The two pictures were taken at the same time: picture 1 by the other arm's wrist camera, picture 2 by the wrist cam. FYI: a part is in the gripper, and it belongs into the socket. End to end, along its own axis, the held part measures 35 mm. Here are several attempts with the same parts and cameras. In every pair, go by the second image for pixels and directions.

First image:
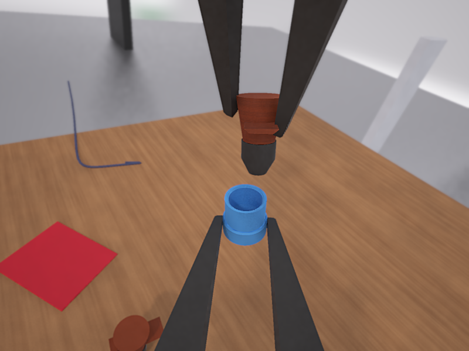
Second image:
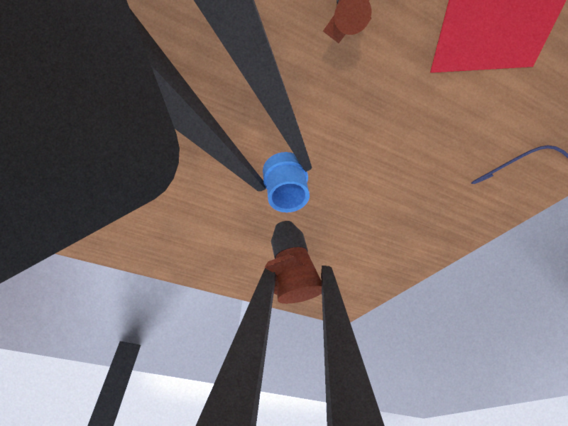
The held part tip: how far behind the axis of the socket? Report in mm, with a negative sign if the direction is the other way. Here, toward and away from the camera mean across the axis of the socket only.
2.9
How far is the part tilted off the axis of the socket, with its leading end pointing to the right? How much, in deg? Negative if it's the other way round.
-5
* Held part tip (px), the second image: (284, 225)
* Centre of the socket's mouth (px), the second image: (288, 197)

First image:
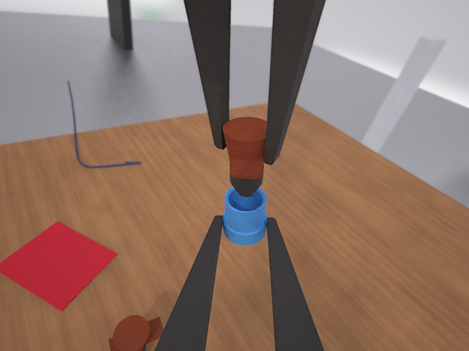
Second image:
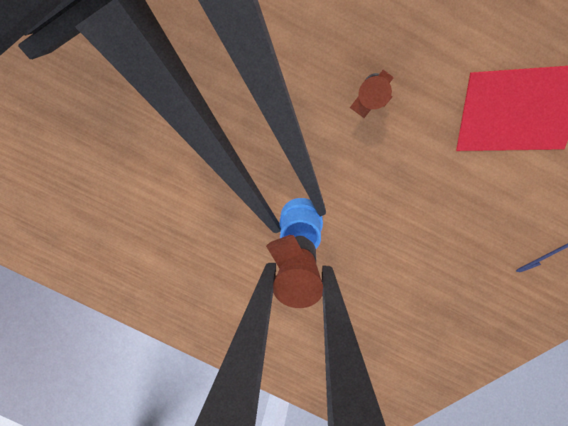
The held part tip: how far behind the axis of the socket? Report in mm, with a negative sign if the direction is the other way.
0.0
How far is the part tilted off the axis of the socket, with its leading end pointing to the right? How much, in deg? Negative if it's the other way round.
0
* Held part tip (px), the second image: (300, 242)
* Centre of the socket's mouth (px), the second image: (300, 237)
